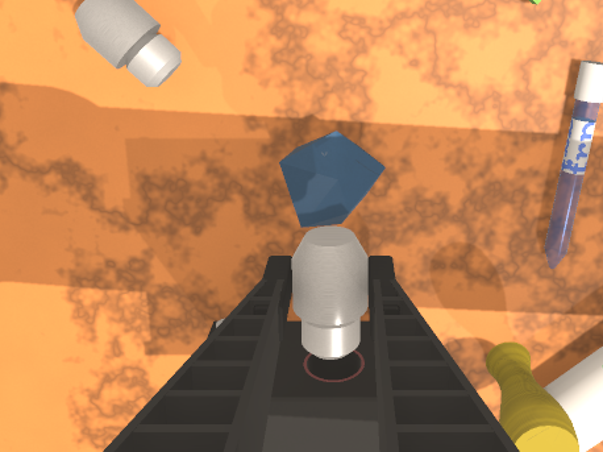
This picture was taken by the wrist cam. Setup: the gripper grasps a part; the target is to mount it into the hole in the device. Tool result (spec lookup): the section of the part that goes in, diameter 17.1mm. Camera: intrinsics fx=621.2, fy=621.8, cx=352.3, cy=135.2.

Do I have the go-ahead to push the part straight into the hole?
Not yet. Shift the part 1 mm right and 13 mm to the far side. Then slide it straight in.
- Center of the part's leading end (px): [330, 347]
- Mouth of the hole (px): [334, 362]
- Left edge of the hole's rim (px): [306, 363]
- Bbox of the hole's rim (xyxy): [306, 347, 361, 380]
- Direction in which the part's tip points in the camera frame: [0.00, 0.97, 0.25]
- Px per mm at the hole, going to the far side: 1.9
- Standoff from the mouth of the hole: 14 mm
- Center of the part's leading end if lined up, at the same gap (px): [333, 323]
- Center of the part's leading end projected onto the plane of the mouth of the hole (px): [331, 389]
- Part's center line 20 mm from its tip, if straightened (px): [330, 285]
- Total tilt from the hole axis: 0 degrees
